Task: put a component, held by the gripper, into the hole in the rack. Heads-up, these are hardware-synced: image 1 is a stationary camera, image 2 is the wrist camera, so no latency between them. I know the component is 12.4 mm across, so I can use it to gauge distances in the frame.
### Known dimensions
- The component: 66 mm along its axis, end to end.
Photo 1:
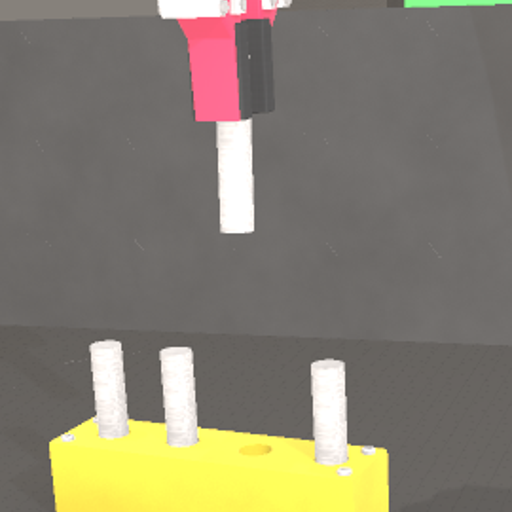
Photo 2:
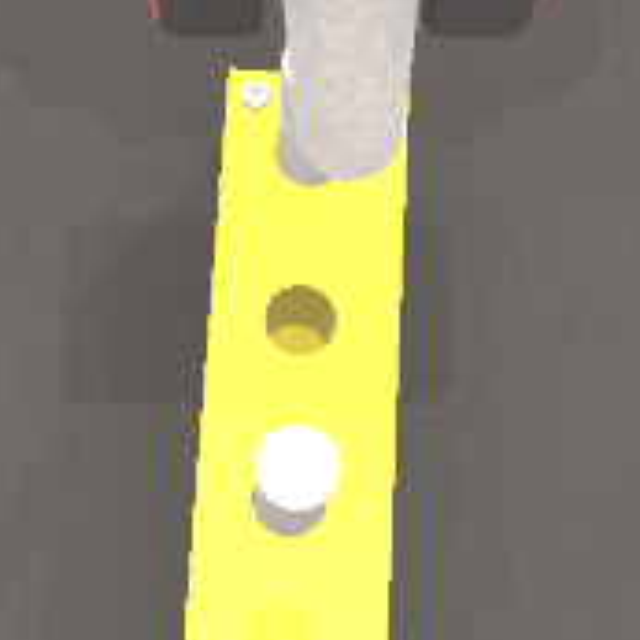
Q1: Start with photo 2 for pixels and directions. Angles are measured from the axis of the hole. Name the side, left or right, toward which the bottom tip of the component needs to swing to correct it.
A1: left

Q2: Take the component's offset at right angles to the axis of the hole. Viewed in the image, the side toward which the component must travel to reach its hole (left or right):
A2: Left

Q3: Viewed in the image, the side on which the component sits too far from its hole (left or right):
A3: Right

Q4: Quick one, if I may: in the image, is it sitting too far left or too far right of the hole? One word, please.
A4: right
